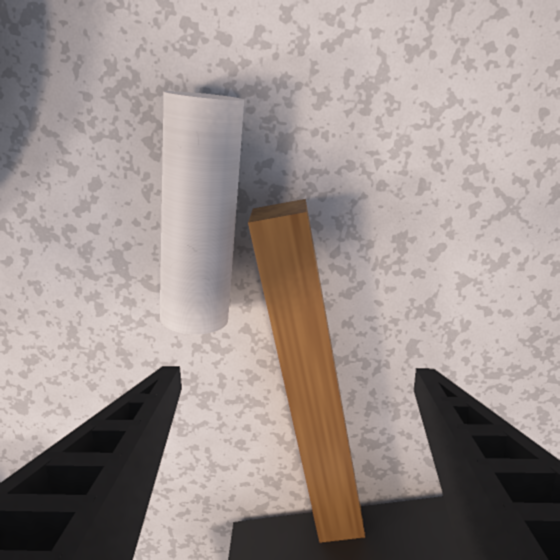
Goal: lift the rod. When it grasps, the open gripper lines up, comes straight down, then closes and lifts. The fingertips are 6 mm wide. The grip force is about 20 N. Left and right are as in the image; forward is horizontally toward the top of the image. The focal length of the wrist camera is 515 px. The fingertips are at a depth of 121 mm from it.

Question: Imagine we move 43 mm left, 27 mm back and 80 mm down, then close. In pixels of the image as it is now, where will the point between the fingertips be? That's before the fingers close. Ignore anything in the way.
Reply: (190, 326)

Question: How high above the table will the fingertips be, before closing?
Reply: 22 mm

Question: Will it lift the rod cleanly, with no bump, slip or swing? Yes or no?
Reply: No

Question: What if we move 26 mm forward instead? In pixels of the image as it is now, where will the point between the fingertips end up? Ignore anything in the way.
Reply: (298, 274)

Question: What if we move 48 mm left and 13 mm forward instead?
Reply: (88, 326)

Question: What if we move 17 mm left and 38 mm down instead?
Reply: (242, 309)

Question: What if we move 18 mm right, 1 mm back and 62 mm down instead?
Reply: (349, 284)

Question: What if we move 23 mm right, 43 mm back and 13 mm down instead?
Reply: (376, 482)

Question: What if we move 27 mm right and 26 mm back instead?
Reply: (401, 469)

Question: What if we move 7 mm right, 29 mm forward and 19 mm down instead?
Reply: (325, 237)

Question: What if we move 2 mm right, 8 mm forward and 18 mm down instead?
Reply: (305, 314)
